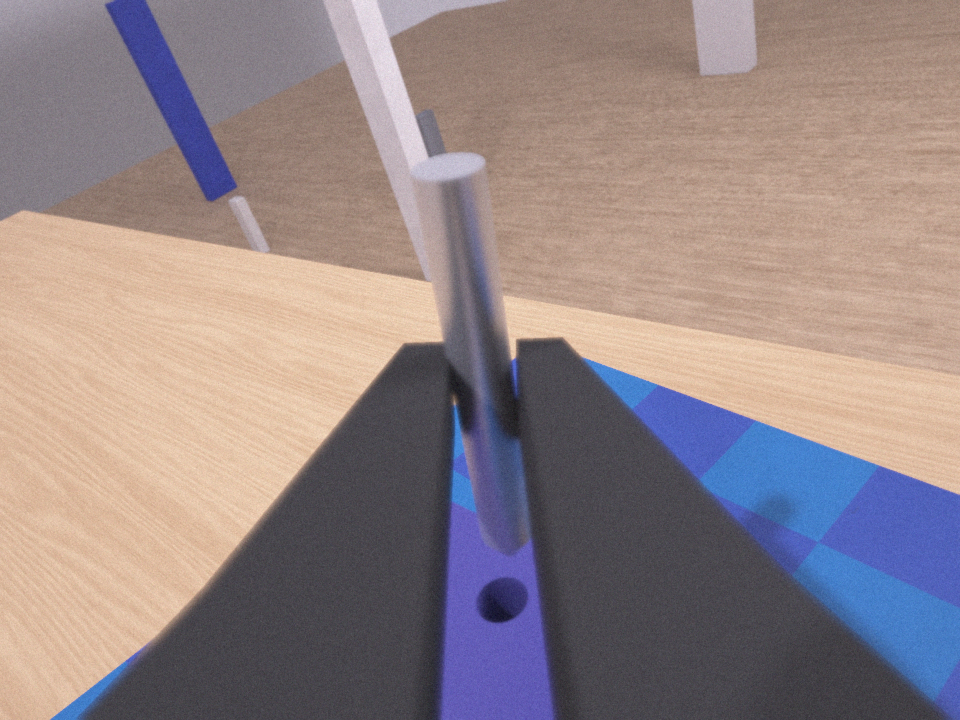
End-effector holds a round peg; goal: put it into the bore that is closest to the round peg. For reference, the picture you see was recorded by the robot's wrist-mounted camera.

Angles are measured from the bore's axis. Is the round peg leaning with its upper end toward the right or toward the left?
Its upper end is leaning toward the right.

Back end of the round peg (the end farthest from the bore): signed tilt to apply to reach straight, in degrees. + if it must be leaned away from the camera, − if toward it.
2°

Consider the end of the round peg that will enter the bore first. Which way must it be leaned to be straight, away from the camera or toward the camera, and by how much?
Toward the camera, 2°

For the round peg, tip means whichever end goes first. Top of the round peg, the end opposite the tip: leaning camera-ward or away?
Camera-ward

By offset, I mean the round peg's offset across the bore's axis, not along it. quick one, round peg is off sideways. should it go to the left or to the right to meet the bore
to the left
